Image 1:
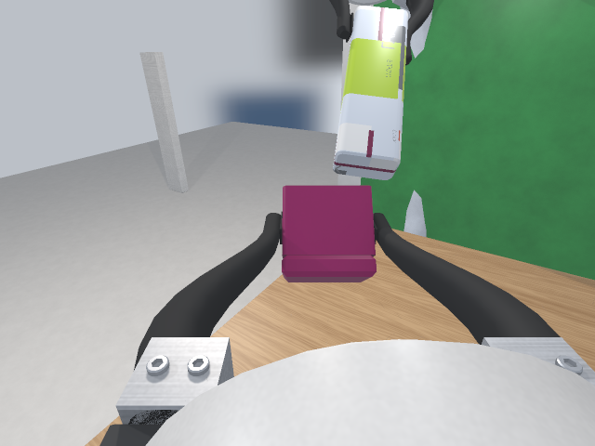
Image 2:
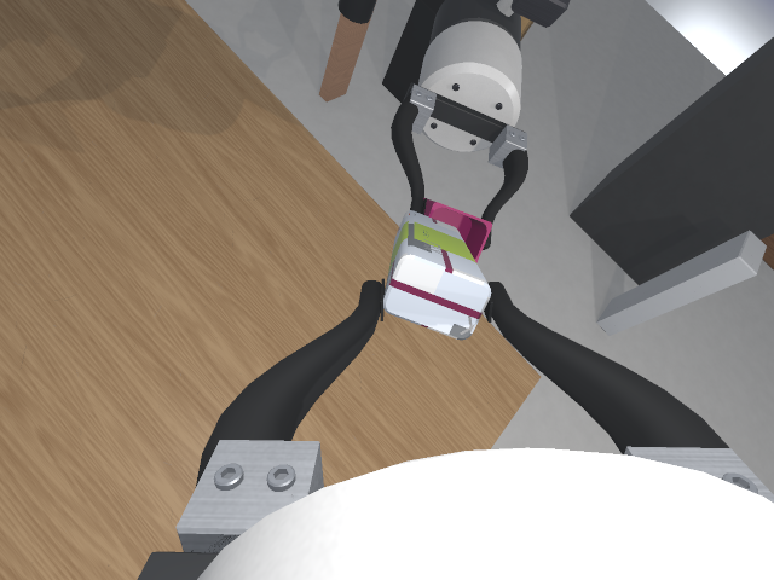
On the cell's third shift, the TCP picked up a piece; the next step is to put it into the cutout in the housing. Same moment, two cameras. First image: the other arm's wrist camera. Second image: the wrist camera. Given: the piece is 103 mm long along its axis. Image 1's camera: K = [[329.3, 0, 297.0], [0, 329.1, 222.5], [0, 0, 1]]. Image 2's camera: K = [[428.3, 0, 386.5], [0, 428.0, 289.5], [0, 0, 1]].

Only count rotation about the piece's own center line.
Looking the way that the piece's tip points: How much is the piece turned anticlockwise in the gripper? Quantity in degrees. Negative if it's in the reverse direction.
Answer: -21
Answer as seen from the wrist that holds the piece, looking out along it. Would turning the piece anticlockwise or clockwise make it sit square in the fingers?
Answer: Anticlockwise
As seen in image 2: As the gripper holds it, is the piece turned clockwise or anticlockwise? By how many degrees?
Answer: Clockwise, 21 degrees
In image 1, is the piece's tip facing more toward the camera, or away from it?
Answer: Toward
